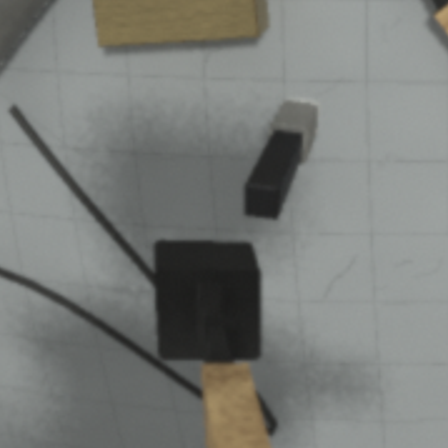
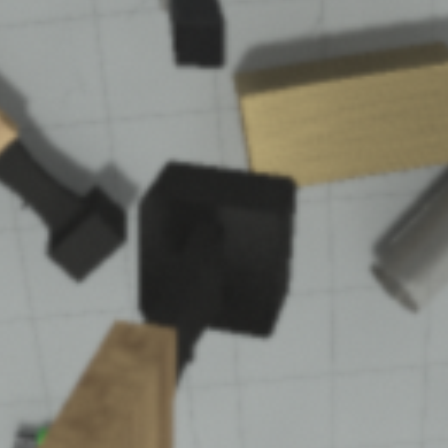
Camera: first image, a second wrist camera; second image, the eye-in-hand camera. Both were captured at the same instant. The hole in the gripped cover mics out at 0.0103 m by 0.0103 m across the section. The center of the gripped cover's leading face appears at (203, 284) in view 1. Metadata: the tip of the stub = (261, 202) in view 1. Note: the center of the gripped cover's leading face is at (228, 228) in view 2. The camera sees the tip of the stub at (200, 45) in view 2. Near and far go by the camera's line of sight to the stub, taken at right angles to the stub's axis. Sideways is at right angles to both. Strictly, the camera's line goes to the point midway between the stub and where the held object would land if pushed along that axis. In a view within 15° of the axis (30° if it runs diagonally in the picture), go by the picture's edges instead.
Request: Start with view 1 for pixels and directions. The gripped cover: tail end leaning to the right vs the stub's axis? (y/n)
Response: yes

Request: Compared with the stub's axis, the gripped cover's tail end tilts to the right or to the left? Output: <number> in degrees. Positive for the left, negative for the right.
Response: -16

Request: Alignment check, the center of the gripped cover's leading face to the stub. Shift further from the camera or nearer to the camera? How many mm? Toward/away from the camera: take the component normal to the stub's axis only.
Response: further, 7.9 mm

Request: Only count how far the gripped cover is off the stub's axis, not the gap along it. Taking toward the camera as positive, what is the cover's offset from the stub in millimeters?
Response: 7.9 mm
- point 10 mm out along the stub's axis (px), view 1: (254, 218)
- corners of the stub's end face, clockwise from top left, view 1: (246, 187), (276, 191), (275, 218), (246, 214)
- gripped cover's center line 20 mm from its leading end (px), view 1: (213, 340)
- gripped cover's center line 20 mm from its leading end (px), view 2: (191, 299)
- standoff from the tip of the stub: 60.8 mm
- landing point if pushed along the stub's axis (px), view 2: (202, 89)
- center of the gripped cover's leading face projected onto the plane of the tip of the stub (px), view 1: (259, 171)

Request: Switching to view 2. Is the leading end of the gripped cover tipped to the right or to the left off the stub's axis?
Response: right

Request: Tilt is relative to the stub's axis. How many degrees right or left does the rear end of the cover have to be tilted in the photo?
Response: 18° right.

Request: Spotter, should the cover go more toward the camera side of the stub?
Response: Yes

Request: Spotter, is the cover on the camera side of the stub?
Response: No
